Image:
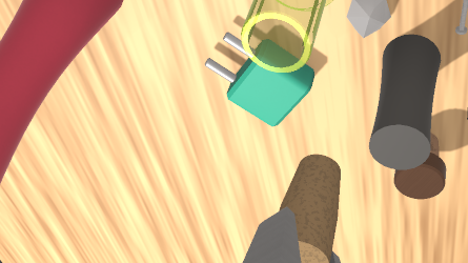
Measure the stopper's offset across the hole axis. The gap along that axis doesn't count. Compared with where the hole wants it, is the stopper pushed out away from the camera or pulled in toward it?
Pushed out
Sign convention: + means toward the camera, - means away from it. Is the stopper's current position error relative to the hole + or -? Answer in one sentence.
The error is -.
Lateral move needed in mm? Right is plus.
-20.7 mm
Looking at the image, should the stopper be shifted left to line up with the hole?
Yes
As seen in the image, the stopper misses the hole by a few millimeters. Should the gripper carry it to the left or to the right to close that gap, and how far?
To the left, 20.7 mm
